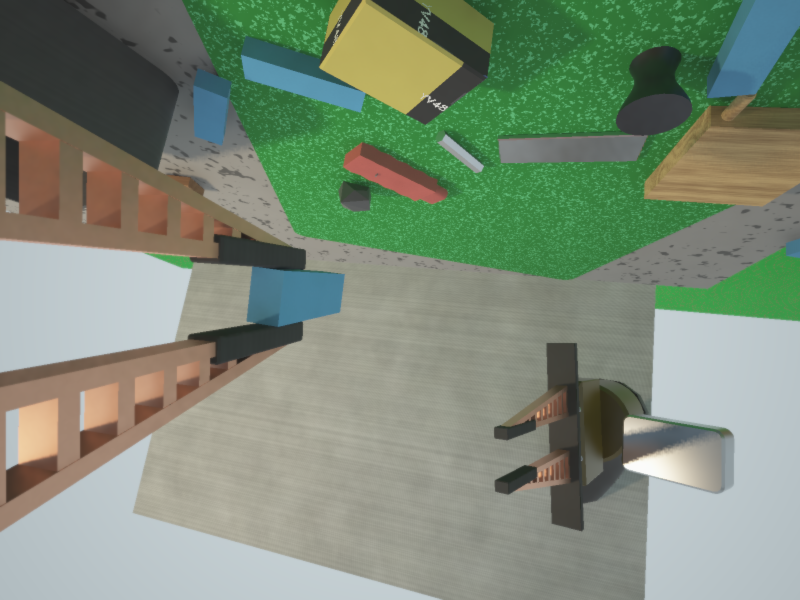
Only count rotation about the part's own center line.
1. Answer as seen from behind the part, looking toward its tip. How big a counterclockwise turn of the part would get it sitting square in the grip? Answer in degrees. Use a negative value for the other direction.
5
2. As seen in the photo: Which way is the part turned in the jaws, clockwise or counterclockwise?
clockwise
